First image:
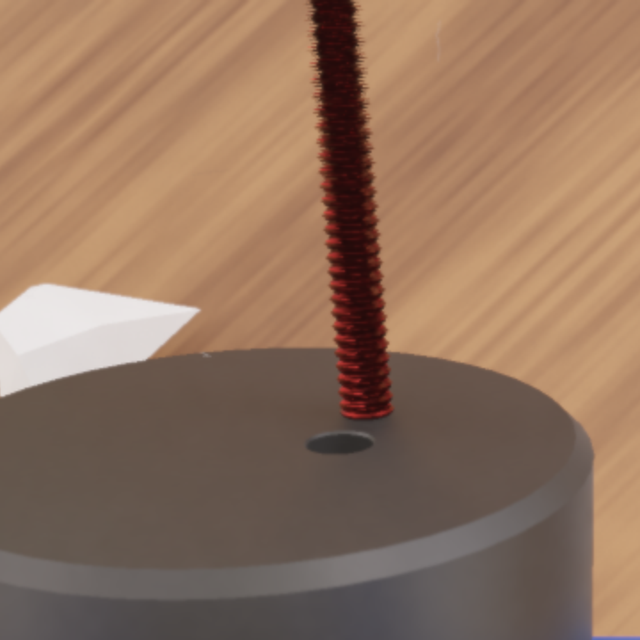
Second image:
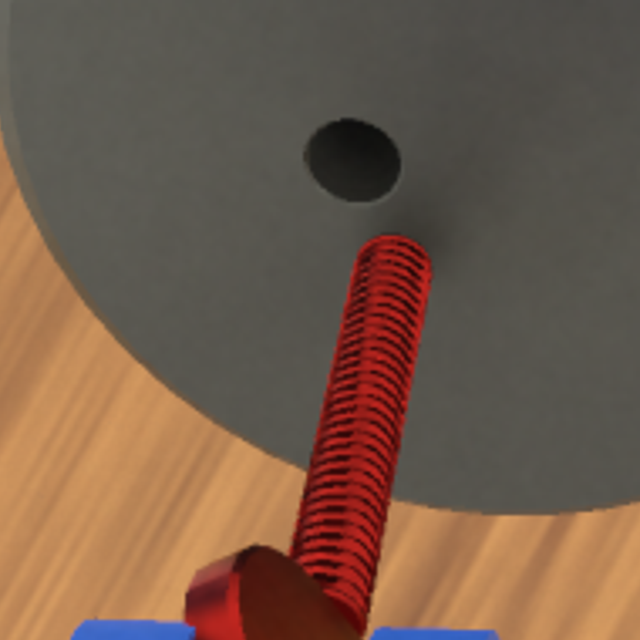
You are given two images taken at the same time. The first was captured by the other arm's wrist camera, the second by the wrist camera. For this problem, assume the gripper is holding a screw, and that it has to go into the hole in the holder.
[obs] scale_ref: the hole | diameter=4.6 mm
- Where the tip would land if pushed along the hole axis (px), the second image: [395, 262]
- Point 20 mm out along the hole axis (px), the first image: [317, 140]
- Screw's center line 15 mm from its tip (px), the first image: [349, 200]
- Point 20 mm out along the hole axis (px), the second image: [281, 388]
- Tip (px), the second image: [394, 265]
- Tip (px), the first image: [367, 413]
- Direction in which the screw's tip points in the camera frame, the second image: [0.01, -0.65, 0.76]

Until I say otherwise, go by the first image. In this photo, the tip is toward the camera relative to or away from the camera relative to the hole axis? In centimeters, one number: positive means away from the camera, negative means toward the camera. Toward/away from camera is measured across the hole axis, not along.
+0.54
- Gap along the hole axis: 0.02 cm

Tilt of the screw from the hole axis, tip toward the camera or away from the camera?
Toward

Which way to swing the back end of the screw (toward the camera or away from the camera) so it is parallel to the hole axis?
Toward

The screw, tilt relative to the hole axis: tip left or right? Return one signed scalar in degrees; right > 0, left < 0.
+1
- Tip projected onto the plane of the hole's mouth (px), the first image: [367, 416]
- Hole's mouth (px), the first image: [339, 442]
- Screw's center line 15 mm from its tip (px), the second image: [358, 438]
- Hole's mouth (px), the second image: [353, 163]
